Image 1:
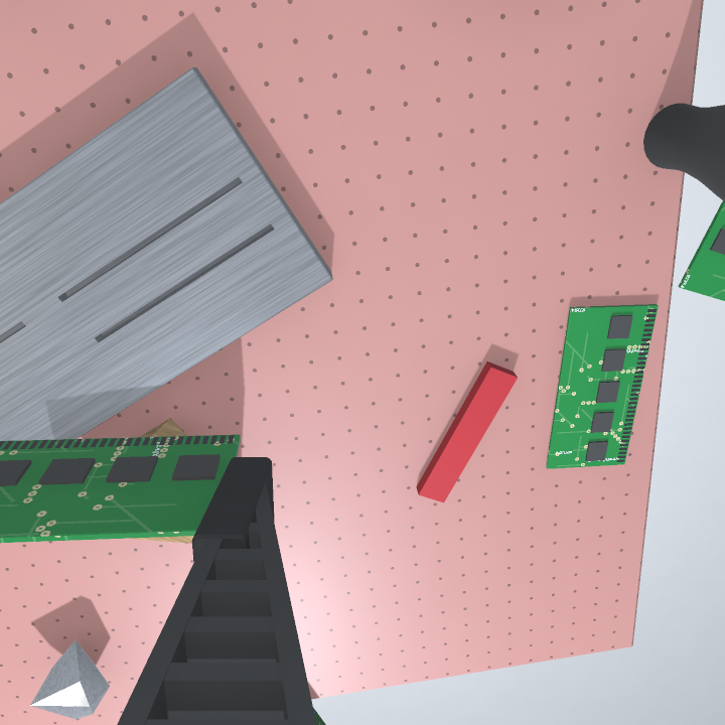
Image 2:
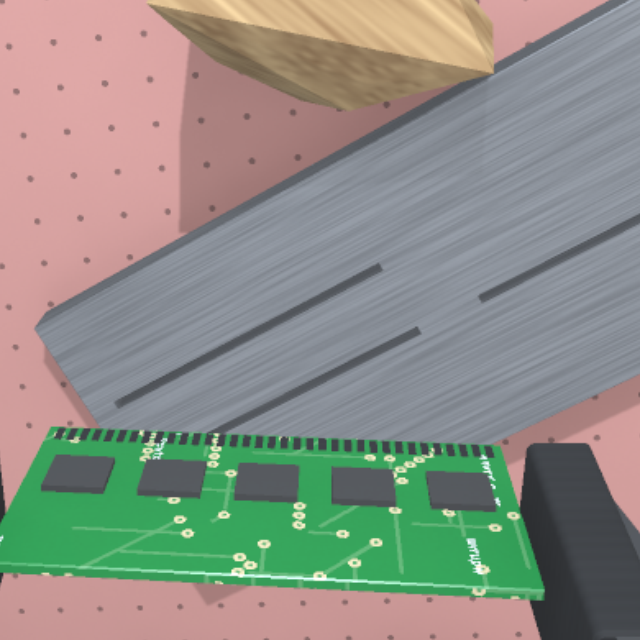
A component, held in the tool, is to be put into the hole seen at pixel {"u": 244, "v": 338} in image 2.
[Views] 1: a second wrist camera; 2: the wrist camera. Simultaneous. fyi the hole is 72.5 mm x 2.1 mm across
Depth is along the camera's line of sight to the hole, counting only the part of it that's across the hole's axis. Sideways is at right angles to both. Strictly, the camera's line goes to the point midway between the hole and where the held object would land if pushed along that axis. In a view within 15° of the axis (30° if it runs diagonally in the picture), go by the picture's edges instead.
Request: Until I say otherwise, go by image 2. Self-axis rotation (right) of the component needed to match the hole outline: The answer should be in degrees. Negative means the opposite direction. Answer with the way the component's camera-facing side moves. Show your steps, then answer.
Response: Across its leading end, its midline runs from (60, 430) to (490, 448)
Matched to the hole, that would run from (94, 532) to (463, 340)
So it's rolled about 32° right
=> -32

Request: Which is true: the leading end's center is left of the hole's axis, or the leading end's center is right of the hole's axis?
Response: Right

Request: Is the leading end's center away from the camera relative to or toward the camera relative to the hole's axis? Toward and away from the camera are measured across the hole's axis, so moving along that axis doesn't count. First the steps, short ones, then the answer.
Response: Image 2: leading end at (272, 439), hole at (244, 338)
Image 1: leading end at (89, 440), hole at (182, 284)
Let g be the gap along the axis, d the offset away from image 2's camera, and s the offset to the right in image 2
s ≈ 9.3 mm
In image 2 it looks 14.2 mm out along the axis: 0.44 g + 0.9 d - 0.04 s = 14.2
In image 1 it looks 43.7 mm out along the axis: 0.35 g - 0.88 d + 0.33 s = 43.7
Solving: g = 70.3 mm, d = -18.2 mm
=> Toward
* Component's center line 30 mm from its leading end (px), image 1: (40, 523)
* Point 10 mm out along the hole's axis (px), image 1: (177, 294)
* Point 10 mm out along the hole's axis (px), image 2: (239, 357)
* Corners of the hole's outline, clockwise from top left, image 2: (116, 400), (374, 264), (379, 272), (121, 407)
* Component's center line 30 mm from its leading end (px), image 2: (260, 559)
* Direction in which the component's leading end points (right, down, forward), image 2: [0.06, -0.20, 0.98]
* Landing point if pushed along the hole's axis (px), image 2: (299, 273)
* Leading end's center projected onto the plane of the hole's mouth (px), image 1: (150, 331)
